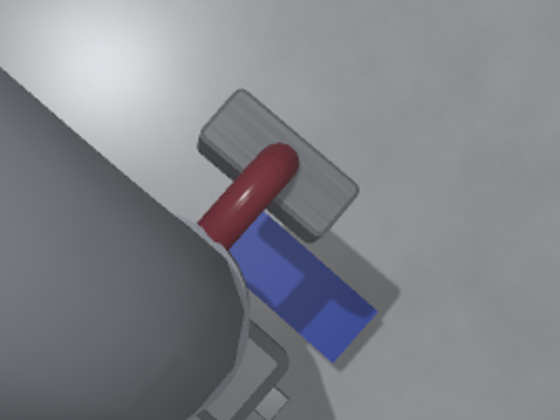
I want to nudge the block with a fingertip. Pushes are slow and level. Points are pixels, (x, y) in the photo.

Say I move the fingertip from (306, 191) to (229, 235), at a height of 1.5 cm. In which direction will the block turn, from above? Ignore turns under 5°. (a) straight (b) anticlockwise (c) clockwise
b
